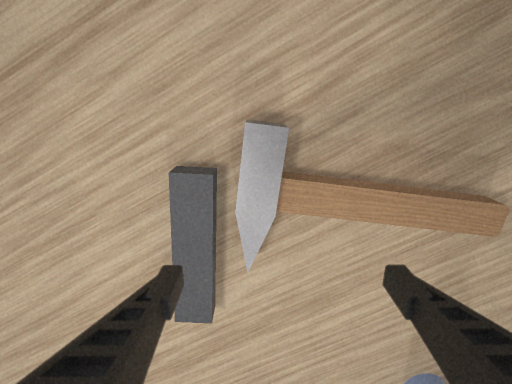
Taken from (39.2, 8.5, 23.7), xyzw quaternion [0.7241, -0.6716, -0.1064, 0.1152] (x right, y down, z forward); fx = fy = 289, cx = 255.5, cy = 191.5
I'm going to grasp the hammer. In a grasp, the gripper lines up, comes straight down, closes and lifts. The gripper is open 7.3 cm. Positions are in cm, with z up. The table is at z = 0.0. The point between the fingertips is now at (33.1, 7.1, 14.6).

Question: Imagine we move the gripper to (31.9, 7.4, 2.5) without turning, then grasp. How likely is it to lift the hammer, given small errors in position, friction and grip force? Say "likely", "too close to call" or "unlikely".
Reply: likely

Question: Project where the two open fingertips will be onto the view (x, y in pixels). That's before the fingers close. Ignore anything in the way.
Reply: (216, 197) and (310, 196)

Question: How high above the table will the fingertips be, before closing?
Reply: 2.5 cm
